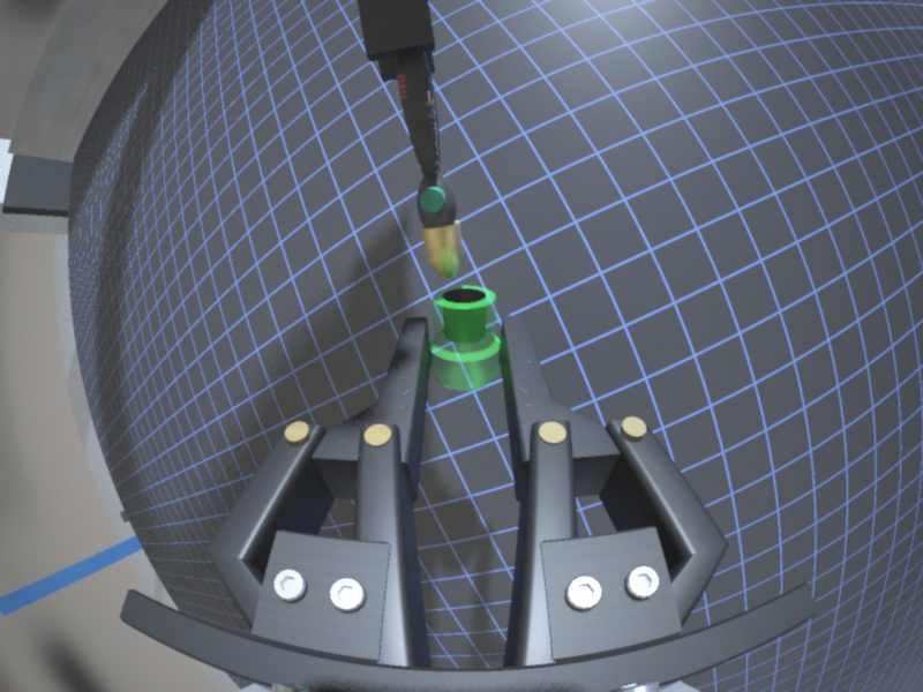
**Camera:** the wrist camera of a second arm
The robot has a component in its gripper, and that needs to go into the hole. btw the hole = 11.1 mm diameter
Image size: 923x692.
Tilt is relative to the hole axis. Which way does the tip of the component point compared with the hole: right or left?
Right

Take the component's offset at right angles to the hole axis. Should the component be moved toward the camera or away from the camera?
toward the camera

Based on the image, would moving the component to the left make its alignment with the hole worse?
Yes

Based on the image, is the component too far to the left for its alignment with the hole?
Yes

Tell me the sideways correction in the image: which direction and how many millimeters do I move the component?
Right, 3.9 mm
